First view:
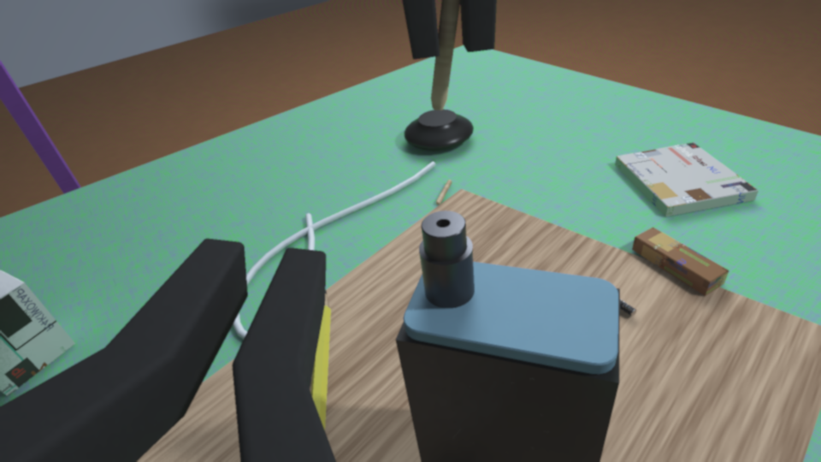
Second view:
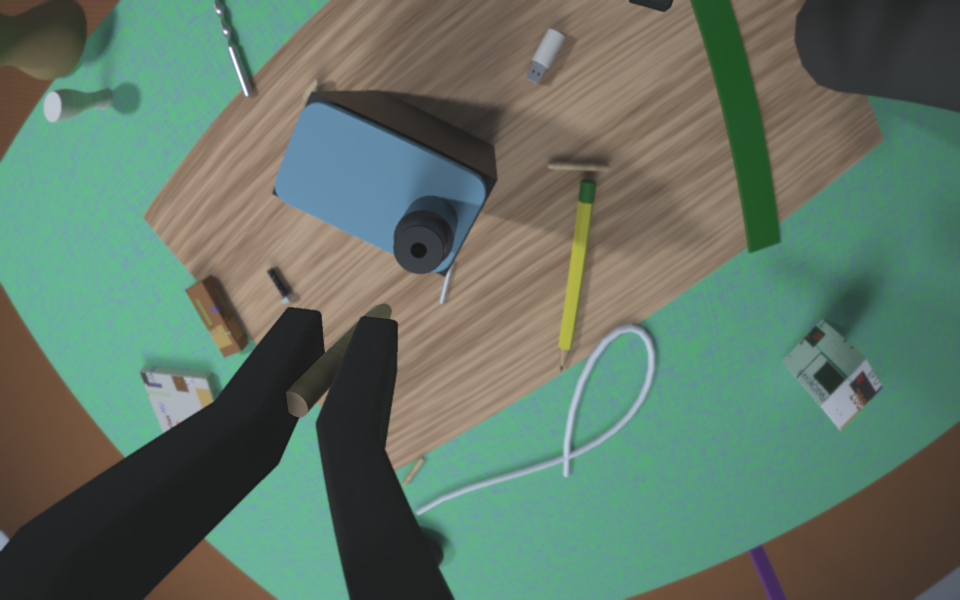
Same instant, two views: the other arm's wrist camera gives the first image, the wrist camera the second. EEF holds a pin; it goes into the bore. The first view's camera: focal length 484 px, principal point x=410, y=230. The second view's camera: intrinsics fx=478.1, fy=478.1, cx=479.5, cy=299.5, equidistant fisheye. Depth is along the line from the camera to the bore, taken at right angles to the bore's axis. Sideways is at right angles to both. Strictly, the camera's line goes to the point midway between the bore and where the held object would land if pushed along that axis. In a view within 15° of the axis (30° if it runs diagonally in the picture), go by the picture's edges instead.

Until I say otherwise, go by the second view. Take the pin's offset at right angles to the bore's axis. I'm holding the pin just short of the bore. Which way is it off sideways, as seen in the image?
Left.
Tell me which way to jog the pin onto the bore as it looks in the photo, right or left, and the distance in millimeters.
Right, 1.8 millimeters
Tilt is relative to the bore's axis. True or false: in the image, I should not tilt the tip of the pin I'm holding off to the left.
False
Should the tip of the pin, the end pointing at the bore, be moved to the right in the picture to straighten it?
No
